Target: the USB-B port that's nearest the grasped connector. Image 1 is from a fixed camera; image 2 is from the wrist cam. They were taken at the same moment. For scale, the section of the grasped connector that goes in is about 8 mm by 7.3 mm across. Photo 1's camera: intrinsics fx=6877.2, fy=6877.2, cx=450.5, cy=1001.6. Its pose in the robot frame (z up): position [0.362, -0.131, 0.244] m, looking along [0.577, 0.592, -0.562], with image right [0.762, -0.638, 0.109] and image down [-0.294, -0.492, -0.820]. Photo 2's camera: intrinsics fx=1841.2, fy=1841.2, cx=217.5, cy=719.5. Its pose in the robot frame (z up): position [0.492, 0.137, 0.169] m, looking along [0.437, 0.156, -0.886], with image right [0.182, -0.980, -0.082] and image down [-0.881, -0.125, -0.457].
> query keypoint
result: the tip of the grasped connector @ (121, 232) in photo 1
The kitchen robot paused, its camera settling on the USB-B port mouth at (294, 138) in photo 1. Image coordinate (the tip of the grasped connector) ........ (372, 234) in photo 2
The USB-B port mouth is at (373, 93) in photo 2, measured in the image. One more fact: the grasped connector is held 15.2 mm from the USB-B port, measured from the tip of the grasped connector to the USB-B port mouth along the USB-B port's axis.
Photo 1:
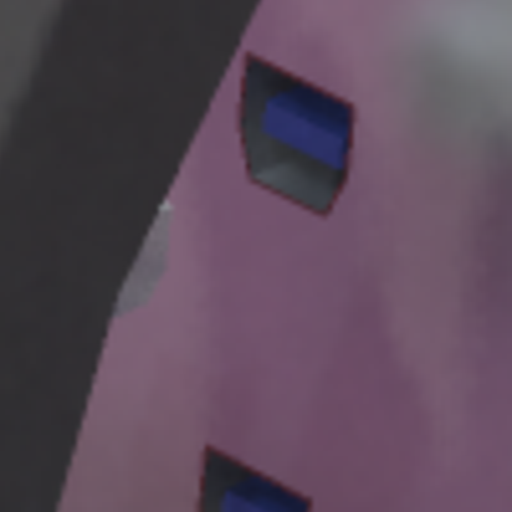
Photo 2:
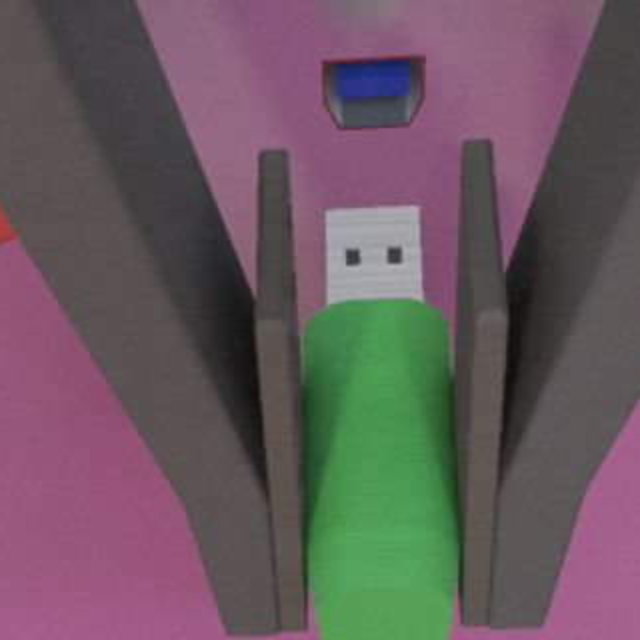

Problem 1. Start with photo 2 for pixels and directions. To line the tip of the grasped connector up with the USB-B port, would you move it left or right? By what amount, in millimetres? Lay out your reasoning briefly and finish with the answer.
Tip at (372, 234), USB-B port at (373, 93)
Gap along the axis ≈ 15.2 mm
Pushed straight in, it lands at (368, 107)
Its miss has a component of 5.9 px left
Scale that way ≈ 10.94 px/mm
Offset = 5.9 / 10.94 = 0.5 mm
Final answer: 0.5 mm right
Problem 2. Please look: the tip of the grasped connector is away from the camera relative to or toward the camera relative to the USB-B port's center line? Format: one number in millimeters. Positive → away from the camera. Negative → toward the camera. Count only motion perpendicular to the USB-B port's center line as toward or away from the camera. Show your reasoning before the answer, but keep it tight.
Photo 2: tip at (372, 234), USB-B port at (373, 93)
Photo 1: tip at (121, 232), USB-B port at (294, 138)
Let g be the gap along the axis, d the offset away from photo 2's camera, and s the offset to the right in photo 2
s ≈ -0.5 mm
In photo 2 it looks 11.8 mm out along the axis: 0.7 g + 0.72 d = 11.8
In photo 1 it looks 1.0 mm across the axis (down is positive): 0.78 d + 0.63 s = 1.0
Solving: g = 15.1 mm, d = 1.7 mm
Final answer: 1.7
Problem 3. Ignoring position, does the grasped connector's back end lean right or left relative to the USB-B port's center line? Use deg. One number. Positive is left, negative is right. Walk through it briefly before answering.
Tip at (372, 234)
30 mm back along its center line: (381, 519)
If it were straight, that would be at (381, 519)
The difference has a component of 0.0 px right
At about 12.39 px/mm, that's 0.0 / 12.39 = 0.0 mm
Its back end leans asin(0.0 / 30) = 0° that way
Final answer: 0
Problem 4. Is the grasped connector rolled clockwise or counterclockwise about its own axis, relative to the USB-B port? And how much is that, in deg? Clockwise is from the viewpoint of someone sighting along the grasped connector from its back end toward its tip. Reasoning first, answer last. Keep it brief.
Across its tip, its midline runs from (327, 236) to (417, 232)
Matched to the USB-B port, that would run from (327, 236) to (417, 232)
So it's rolled about 0°
Final answer: 0 deg
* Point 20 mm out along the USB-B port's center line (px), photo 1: (76, 234)
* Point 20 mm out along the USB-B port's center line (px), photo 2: (379, 263)
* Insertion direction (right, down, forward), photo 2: [0.01, -0.89, 0.46]
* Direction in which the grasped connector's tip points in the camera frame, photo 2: [0.01, -0.89, 0.46]
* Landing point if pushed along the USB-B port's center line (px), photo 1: (285, 159)
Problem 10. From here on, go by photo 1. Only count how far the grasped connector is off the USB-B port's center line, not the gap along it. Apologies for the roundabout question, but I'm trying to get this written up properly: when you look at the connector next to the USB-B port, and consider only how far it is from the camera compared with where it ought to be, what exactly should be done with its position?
Move it closer to the camera
